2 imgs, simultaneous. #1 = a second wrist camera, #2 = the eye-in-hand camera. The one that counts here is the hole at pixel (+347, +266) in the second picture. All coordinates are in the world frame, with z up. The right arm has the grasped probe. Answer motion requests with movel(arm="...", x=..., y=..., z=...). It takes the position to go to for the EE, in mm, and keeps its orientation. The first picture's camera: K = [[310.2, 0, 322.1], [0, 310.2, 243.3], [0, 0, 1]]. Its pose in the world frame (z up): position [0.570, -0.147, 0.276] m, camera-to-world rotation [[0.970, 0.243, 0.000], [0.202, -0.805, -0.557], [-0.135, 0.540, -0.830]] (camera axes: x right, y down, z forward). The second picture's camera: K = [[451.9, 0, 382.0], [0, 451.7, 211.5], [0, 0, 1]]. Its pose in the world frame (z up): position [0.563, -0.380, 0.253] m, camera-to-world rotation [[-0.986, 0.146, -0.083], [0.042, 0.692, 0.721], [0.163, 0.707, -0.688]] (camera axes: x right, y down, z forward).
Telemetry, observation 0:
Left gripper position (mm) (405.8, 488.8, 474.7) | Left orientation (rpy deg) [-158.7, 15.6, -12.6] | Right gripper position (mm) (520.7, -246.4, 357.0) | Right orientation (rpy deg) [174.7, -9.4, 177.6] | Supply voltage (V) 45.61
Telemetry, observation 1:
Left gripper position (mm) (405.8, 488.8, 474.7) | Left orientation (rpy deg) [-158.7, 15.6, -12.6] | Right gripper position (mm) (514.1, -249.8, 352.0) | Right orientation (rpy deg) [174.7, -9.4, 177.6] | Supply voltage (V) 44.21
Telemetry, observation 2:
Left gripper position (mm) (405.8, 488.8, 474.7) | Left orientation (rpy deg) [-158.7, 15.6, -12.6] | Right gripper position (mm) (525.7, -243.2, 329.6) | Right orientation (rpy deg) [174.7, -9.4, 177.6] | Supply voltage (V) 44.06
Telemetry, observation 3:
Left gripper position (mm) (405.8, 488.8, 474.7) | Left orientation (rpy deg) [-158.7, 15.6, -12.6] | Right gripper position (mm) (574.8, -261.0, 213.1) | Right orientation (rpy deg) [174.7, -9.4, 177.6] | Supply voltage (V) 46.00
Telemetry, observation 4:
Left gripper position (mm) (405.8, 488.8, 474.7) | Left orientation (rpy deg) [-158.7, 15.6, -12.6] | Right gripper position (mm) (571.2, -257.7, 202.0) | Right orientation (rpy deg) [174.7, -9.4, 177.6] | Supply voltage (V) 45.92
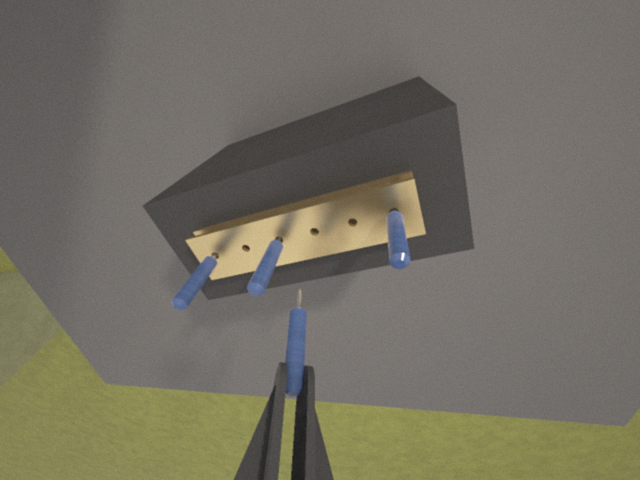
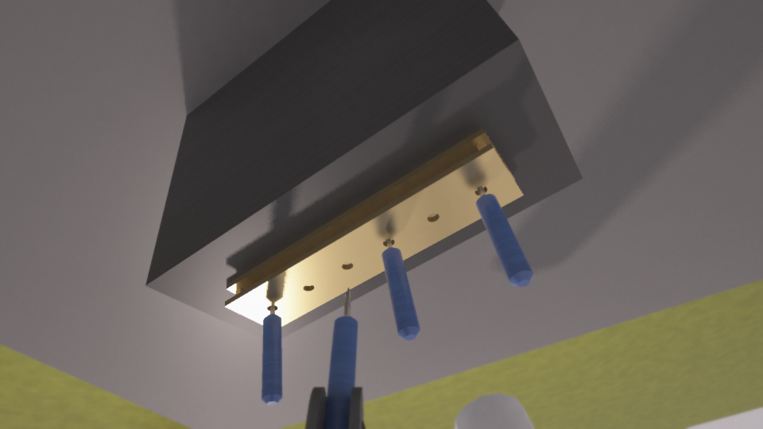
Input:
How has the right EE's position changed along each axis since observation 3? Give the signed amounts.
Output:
(-3.6, 3.3, -11.1)
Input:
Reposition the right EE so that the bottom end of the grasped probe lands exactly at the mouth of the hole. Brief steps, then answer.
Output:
Now at (571.2, -257.7, 202.0)
Move by (-0.3, 18.9, -23.8)
x: 571.2 - 0.3 = 570.9
y: -257.7 + 18.9 = -238.8
z: 202.0 - 23.8 = 178.2
So: movel(arm="right", x=570.9, y=-238.8, z=178.2)
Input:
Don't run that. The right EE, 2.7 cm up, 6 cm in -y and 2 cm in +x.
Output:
movel(arm="right", x=591.2, y=-317.7, z=229.0)
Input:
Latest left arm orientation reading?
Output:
[-158.7, 15.6, -12.6]
